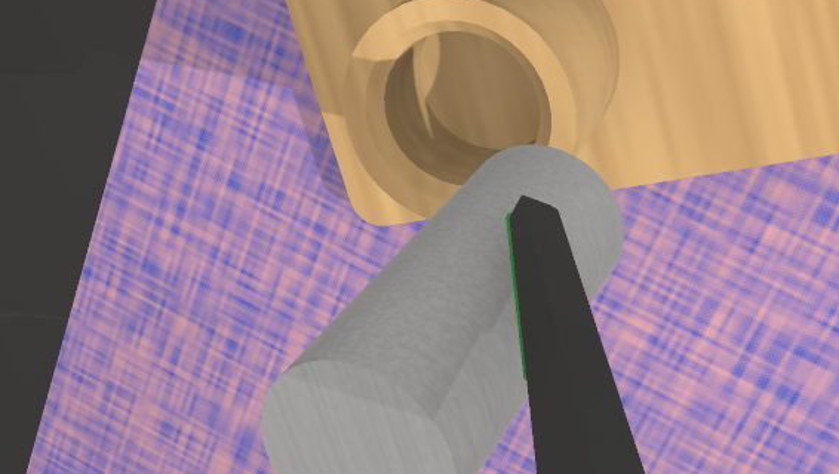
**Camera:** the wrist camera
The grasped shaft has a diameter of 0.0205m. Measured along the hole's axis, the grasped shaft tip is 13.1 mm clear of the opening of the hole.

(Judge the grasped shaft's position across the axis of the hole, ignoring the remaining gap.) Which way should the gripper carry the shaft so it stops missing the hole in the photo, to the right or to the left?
It should carry it to the left.

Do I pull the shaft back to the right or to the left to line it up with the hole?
left

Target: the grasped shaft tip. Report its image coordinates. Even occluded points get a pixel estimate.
(543, 221)

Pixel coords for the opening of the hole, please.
(456, 114)

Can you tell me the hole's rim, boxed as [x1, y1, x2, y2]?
[379, 35, 535, 191]

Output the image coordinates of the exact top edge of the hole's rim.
(457, 35)

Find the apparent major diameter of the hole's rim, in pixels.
165 px

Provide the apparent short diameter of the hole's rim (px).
147 px

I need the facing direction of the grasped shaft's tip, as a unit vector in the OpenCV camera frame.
[0.43, -0.39, 0.82]

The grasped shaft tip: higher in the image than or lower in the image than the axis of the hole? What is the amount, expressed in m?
lower, 0.0075 m

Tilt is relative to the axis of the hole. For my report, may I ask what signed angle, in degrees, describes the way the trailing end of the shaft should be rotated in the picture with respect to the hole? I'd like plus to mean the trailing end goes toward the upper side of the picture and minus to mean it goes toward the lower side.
+4°

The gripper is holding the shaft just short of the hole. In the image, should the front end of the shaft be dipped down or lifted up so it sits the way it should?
down

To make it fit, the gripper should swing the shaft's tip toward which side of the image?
Left

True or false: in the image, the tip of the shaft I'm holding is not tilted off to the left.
True

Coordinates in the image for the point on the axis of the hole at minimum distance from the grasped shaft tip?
(423, 148)

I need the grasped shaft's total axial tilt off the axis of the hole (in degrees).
7°
